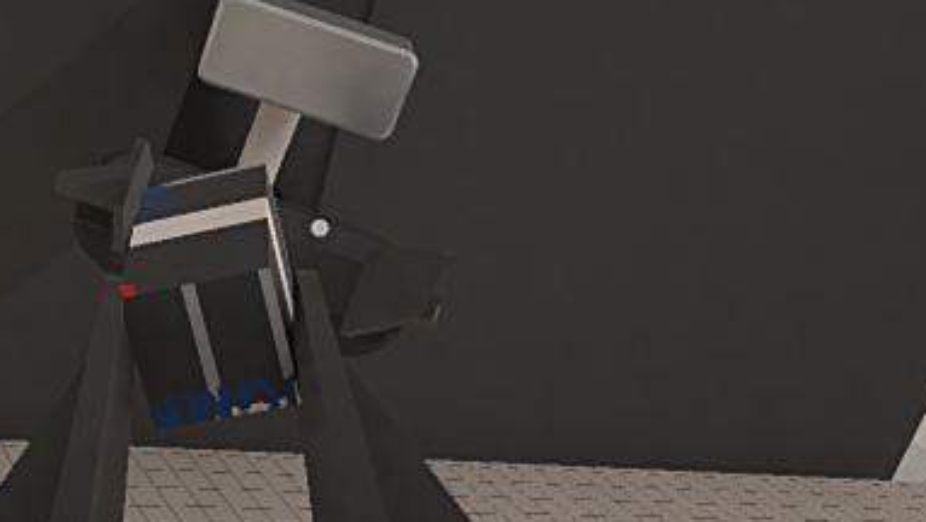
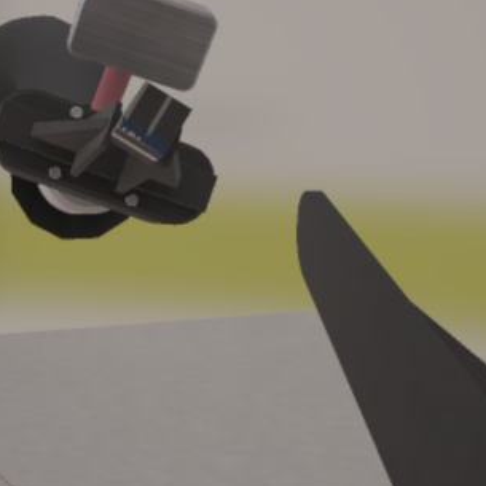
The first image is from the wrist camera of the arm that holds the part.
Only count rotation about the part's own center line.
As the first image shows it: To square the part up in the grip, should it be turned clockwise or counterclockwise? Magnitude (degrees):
clockwise, 12°

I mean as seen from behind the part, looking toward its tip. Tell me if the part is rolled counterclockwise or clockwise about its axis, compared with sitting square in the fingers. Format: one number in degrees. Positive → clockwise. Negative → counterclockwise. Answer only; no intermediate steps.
-12

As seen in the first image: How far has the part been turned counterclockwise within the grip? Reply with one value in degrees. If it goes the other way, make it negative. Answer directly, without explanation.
+12
